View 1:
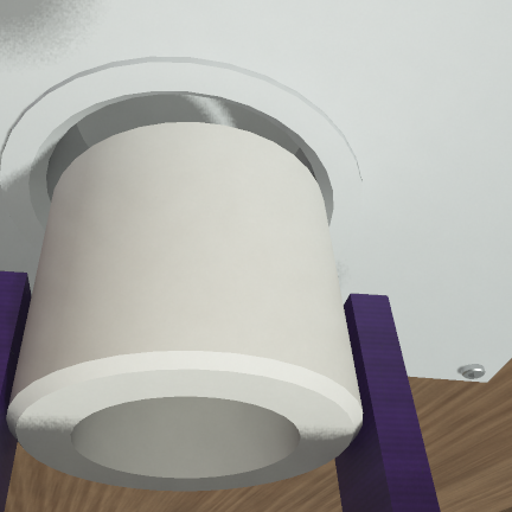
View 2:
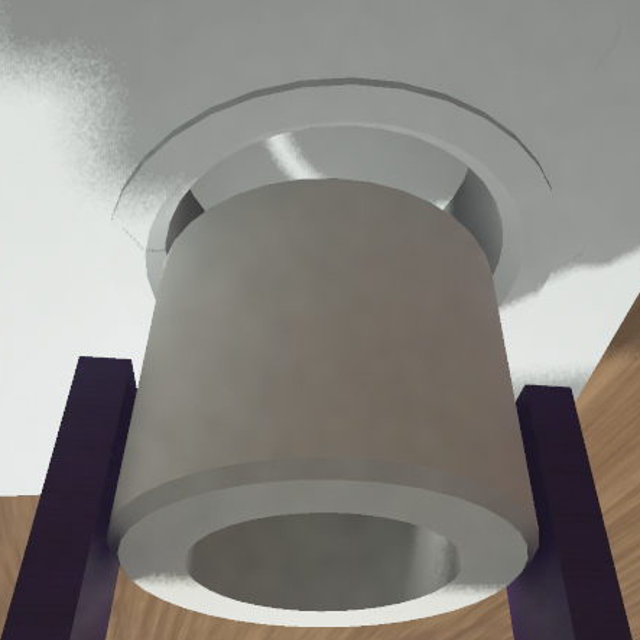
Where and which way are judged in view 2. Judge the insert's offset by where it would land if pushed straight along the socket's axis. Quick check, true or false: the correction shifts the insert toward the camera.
True
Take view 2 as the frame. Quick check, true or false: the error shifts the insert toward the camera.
False
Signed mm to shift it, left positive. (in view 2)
-1.4 mm
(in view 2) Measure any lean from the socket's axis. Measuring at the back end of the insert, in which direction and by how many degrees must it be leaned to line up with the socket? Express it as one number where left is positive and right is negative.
-3°
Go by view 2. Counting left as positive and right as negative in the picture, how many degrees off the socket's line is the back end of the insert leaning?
3°
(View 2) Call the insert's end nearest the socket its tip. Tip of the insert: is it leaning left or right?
Right.
